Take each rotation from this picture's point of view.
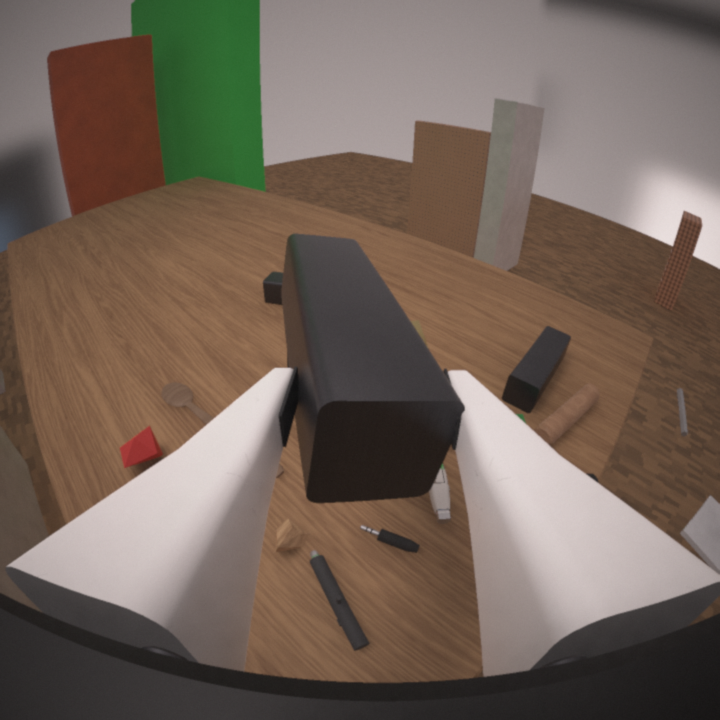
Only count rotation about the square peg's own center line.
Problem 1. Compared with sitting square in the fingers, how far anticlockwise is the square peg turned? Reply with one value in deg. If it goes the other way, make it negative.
-10
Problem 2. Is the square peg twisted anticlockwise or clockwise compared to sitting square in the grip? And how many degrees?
10 degrees clockwise
